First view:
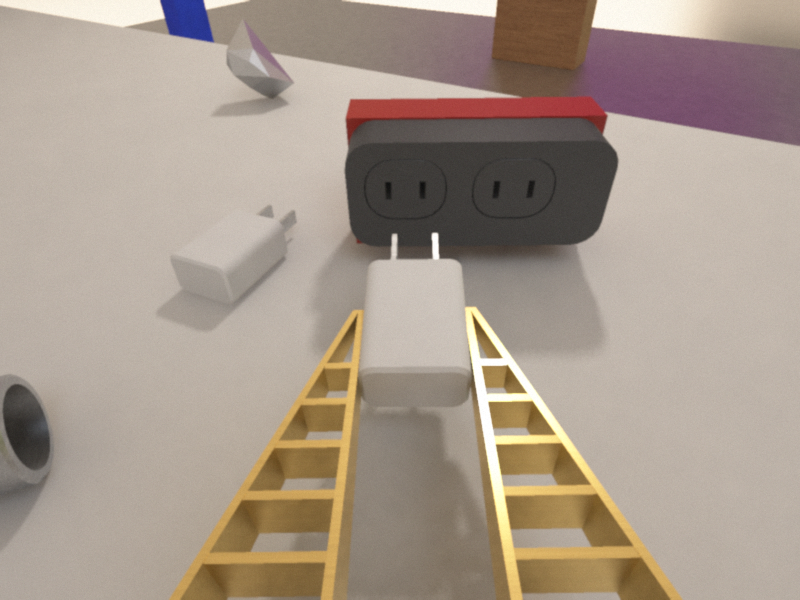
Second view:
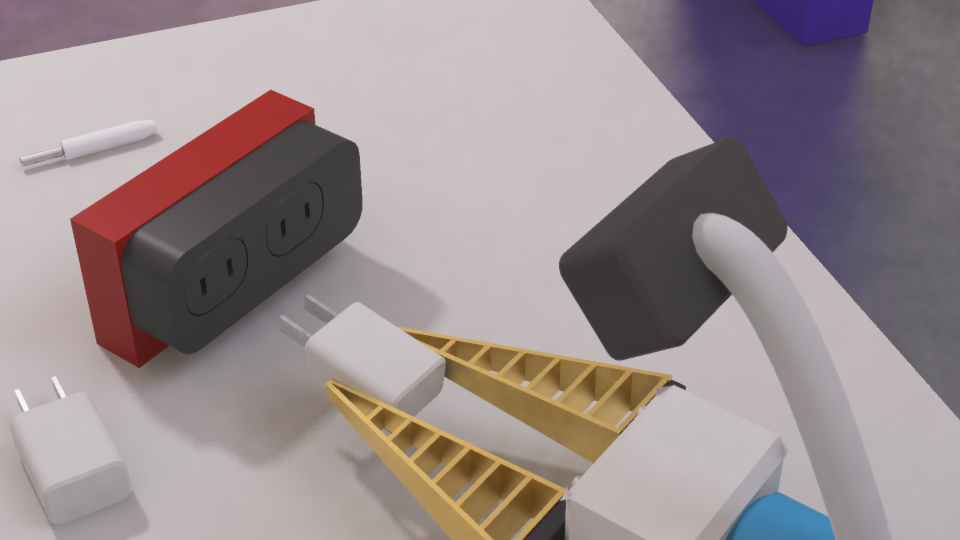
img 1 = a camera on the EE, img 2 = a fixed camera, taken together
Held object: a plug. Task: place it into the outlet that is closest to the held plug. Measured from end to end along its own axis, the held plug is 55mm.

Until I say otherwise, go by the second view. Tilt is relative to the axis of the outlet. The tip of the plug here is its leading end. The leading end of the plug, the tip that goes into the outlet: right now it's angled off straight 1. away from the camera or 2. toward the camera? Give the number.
2
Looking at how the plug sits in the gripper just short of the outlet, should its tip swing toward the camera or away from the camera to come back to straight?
Its tip should swing 6° away from the camera.
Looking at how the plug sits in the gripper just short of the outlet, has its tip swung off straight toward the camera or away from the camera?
Its tip has swung 6° toward the camera.
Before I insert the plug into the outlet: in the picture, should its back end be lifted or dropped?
Lifted
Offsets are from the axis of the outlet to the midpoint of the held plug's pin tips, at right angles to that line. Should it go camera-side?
Yes.
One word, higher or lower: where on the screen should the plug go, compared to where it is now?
lower
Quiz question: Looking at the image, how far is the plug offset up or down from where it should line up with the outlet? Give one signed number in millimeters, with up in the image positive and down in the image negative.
+2 mm
